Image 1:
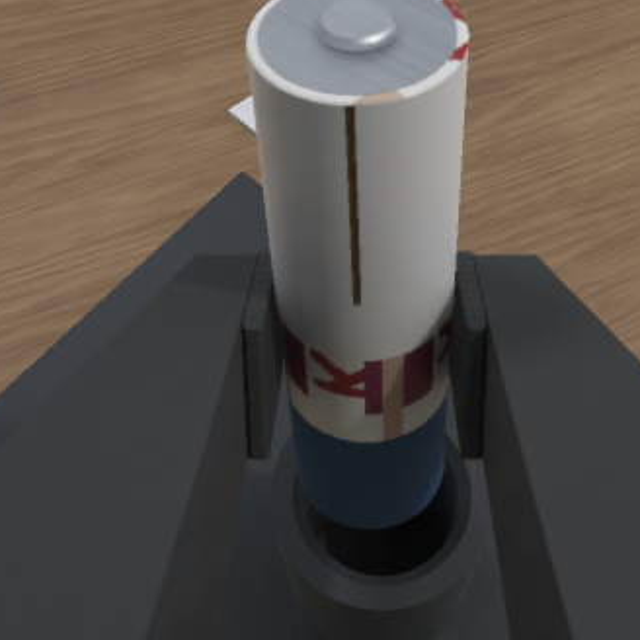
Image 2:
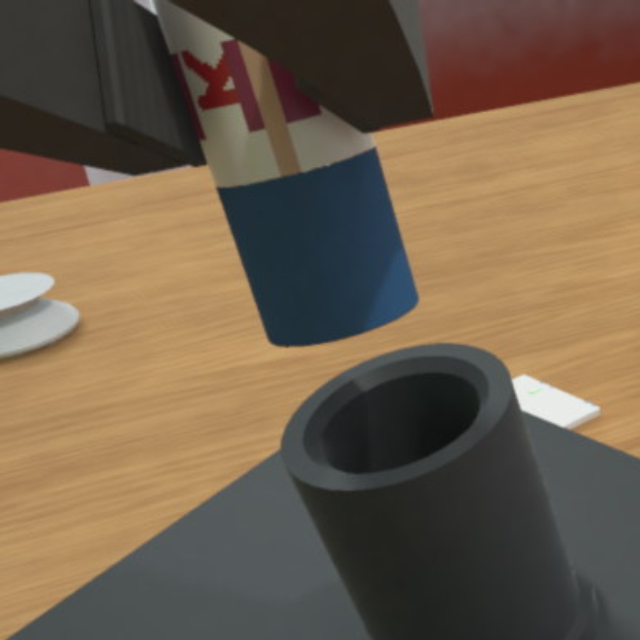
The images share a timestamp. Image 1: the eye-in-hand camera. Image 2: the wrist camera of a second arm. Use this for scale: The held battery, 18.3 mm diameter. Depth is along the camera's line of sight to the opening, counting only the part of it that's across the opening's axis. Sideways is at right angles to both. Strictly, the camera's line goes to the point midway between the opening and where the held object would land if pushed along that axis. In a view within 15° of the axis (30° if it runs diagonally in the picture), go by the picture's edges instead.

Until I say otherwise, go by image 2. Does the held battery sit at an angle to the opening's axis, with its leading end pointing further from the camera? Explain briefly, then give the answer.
If it were straight, the held battery would be seen about 63° from end-on
It's seen about 77° from end-on
Its rear end leans 77 - 63 = 14° further from the camera, so its leading end points nearer to the camera
Answer: No

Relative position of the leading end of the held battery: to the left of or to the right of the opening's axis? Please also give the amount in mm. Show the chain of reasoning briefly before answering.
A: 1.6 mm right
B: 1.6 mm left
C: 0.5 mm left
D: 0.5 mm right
Leading end at (345,321), opening at (395,411)
Gap along the axis ≈ 14.0 mm
Pushed straight in, it lands at (383,414)
Its miss has a component of 12.7 px to the left
Scale that way ≈ 8.02 px/mm
Offset = 12.7 / 8.02 = 1.6 mm
Answer: B

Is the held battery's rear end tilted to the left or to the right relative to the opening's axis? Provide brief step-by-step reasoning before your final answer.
Leading end at (345,321)
30 mm back along its center line: (264,61)
If it were straight, that would be at (244,77)
The difference has a component of 24.5 px to the right
At about 9.55 px/mm, that's 24.5 / 9.55 = 2.6 mm
Its rear end leans asin(2.6 / 30) = 5° that way, so its leading end points to the left
Answer: Right

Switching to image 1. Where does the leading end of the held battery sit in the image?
(370,463)

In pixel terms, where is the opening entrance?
(382,492)

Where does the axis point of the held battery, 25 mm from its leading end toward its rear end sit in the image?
(366,337)

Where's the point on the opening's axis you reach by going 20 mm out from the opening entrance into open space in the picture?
(383,444)

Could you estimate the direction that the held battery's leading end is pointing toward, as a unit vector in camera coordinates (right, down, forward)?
[0.01, 0.72, 0.69]

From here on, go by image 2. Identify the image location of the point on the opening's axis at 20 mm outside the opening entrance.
(340,274)

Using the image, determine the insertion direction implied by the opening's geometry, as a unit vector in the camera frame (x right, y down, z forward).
[0.22, 0.78, 0.59]

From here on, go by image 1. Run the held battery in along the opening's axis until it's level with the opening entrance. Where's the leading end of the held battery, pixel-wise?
(370,495)

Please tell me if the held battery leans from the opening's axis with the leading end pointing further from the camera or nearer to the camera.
Nearer

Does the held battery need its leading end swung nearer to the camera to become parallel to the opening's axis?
No
